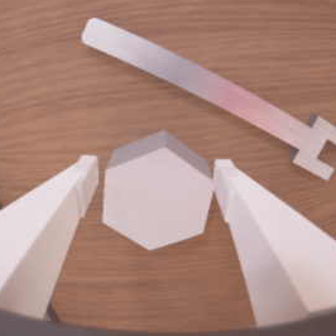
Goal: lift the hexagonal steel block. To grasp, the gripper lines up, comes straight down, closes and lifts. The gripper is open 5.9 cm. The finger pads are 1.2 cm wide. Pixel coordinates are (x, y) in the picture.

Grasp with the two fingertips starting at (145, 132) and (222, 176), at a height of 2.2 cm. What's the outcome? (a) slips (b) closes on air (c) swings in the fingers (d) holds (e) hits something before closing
a
